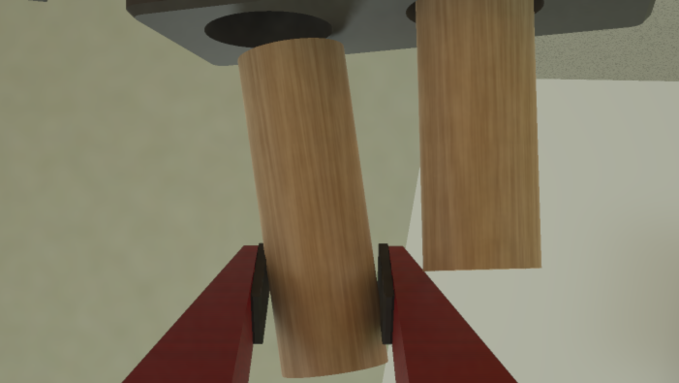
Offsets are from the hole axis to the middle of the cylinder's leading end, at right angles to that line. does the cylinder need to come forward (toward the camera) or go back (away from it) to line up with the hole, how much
forward, 2.5 mm
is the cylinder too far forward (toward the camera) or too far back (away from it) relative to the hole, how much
too far back, 2.5 mm
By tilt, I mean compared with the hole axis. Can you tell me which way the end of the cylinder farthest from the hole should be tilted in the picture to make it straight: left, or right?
Left
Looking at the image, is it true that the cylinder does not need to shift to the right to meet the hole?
Yes
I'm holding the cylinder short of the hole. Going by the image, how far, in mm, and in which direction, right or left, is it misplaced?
3.3 mm, right
